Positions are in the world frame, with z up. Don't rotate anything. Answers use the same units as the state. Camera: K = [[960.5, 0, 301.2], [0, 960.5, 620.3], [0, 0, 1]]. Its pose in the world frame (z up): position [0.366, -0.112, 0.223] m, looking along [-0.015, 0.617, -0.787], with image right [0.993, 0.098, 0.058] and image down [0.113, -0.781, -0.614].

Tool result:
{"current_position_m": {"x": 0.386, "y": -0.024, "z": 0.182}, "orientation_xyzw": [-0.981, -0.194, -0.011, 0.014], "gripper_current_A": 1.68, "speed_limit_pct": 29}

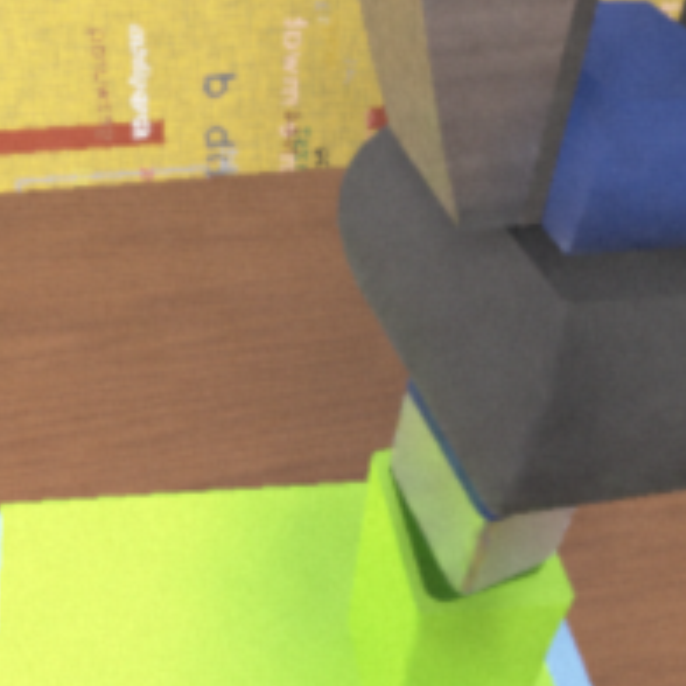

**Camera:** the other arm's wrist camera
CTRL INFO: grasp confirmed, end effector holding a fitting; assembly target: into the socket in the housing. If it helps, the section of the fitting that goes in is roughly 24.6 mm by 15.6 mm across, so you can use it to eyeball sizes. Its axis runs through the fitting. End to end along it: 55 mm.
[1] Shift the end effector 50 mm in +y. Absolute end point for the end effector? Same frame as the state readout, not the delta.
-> {"x": 0.386, "y": 0.026, "z": 0.182}
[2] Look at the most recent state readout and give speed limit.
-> 29%
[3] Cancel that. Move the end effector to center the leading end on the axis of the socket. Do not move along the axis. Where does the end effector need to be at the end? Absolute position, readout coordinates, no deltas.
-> {"x": 0.386, "y": -0.021, "z": 0.182}
